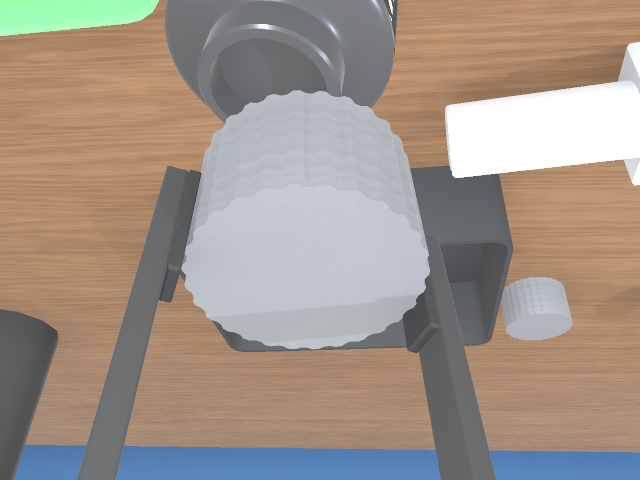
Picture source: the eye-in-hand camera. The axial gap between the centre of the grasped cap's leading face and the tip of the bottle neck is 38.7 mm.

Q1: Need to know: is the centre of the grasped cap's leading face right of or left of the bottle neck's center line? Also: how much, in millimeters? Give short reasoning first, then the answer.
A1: Leading end at (306, 181), bottle neck at (268, 91)
Gap along the axis ≈ 38.7 mm
Pushed straight on, it lands at (326, 69)
Its miss has a component of 52.0 px right
Scale that way ≈ 3.89 px/mm
Offset = 52.0 / 3.89 = 13.4 mm
Answer: right, 13.4 mm
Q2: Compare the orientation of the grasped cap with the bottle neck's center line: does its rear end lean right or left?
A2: right
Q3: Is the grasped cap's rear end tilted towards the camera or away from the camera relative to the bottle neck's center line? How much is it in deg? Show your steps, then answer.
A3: If it were straight, the grasped cap would be seen about 48° from end-on
It's seen about 39° from end-on
Its rear end leans 48 - 39 = 9° towards the camera, so its leading end points away from the camera
Answer: towards, 9°
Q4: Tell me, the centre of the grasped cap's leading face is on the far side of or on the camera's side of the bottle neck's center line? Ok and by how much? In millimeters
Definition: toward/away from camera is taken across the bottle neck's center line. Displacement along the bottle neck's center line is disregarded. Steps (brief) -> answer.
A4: Leading end at (306, 181), bottle neck at (268, 91)
Gap along the axis ≈ 38.7 mm
Pushed straight on, it lands at (326, 69)
Its miss has a component of 36.1 px towards the camera
Scale that way ≈ 3.12 px/mm
Offset = 36.1 / 3.12 = 11.6 mm
Answer: camera's side, 11.6 mm
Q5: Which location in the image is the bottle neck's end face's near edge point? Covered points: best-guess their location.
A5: (279, 31)
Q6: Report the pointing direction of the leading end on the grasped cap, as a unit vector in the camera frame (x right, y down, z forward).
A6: [-0.02, -0.70, 0.72]
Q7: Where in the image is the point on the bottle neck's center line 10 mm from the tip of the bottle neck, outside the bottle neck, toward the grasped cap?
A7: (261, 116)
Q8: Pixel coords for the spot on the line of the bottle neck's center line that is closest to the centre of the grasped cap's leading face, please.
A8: (238, 201)
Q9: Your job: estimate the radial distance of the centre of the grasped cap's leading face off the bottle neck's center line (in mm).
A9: 17.7 mm
